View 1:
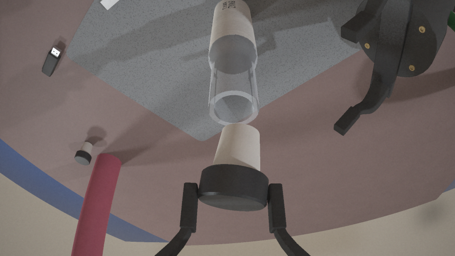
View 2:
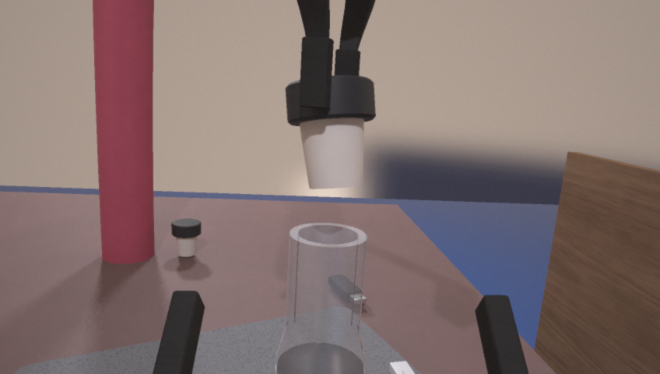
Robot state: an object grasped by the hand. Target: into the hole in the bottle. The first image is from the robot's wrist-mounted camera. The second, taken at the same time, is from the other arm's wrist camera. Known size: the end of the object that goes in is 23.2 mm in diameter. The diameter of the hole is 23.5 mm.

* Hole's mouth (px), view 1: (233, 109)
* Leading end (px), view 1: (240, 133)
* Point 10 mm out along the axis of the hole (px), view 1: (233, 122)
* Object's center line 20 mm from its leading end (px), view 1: (236, 168)
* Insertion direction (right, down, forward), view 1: [0.01, -0.77, 0.64]
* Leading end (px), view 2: (335, 187)
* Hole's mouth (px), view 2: (328, 234)
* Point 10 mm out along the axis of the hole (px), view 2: (329, 209)
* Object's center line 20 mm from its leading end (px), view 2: (332, 132)
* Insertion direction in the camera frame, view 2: [-0.06, 0.98, 0.21]
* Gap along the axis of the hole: 19.7 mm
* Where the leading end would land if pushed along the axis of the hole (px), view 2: (332, 237)
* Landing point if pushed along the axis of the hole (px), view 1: (239, 106)
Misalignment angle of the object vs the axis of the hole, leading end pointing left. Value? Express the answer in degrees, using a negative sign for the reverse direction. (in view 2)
-7
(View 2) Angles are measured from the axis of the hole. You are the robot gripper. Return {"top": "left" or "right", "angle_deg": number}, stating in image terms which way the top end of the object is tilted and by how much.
{"top": "left", "angle_deg": 7}
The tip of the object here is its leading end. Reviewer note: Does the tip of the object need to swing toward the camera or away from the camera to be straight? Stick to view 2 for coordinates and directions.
The tip needs to swing 10° away from the camera.
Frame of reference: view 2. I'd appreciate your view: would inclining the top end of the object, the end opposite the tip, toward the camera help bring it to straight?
Yes
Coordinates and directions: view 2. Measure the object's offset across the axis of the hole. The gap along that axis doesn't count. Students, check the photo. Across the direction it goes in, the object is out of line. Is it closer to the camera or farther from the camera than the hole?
Closer
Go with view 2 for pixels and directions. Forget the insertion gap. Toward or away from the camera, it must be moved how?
Away from the camera
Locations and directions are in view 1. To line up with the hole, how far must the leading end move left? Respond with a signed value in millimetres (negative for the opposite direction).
3.6
